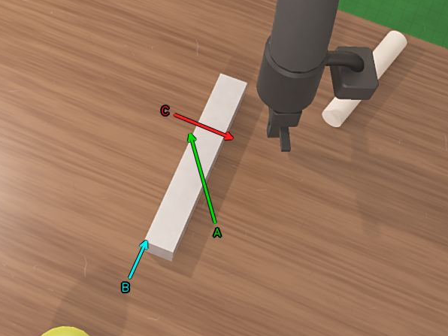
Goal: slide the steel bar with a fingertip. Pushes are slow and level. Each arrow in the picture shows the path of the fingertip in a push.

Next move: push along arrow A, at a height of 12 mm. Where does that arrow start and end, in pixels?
From (215, 222) to (190, 134)

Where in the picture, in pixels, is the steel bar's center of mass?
(197, 163)

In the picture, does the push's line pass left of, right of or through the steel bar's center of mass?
Through it

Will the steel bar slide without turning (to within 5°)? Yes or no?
Yes
